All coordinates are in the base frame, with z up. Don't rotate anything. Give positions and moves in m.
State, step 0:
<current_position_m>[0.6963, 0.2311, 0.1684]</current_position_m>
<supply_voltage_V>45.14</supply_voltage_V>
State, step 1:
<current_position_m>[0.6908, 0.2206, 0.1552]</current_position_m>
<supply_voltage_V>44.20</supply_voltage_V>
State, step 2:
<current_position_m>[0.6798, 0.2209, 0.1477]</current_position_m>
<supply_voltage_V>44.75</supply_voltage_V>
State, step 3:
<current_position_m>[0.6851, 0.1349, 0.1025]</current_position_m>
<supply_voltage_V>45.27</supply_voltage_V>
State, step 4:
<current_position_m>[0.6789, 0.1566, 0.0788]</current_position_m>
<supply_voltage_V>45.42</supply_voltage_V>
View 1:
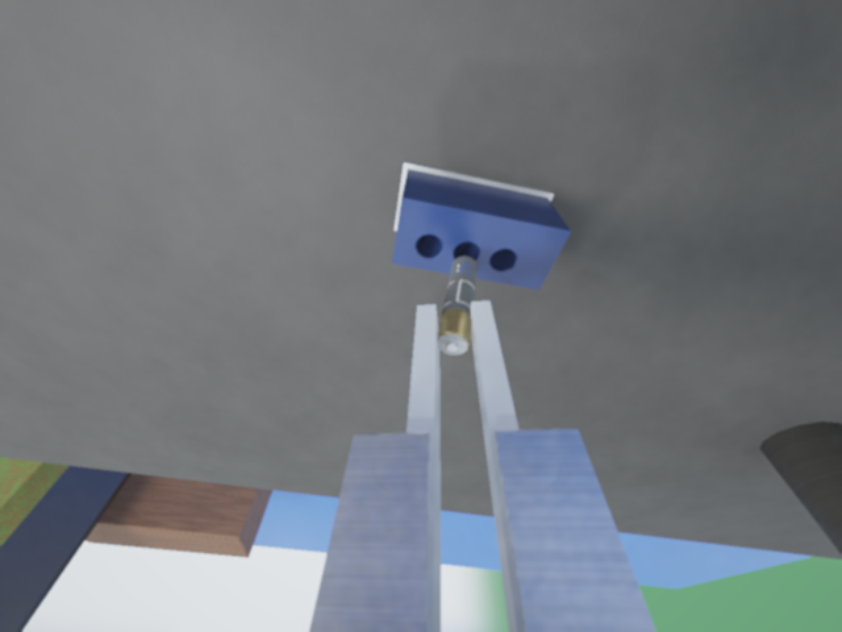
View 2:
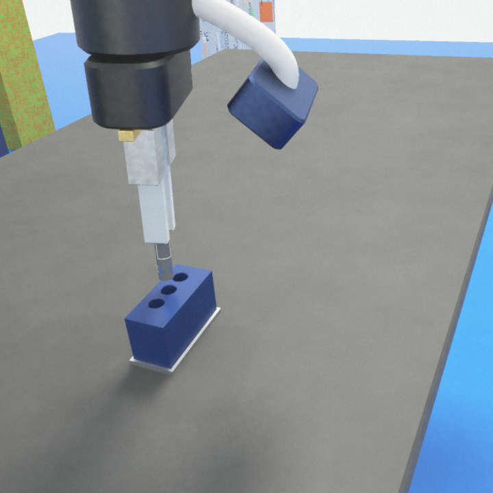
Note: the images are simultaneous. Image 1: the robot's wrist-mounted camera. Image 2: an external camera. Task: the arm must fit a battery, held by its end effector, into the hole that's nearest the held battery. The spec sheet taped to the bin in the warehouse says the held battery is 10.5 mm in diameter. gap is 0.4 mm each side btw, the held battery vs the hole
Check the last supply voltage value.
45.42 V

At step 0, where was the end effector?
[0.6963, 0.2311, 0.1684]
